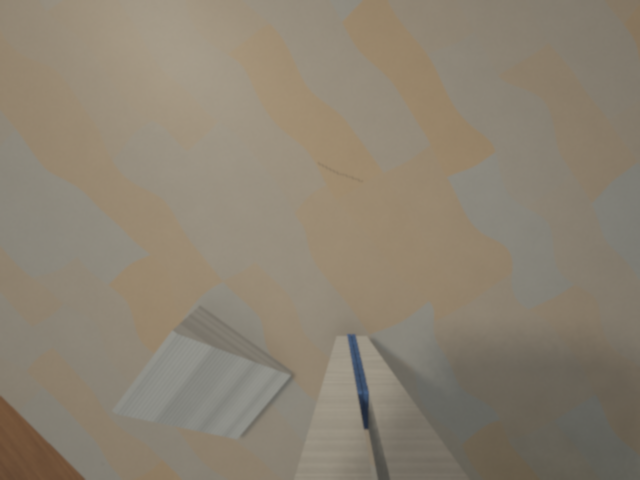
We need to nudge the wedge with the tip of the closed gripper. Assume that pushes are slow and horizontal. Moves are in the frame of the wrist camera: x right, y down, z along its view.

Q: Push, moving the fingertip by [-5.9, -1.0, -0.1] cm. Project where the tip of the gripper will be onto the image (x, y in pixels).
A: [192, 322]

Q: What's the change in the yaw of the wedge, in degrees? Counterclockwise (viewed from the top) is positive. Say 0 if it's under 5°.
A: 21
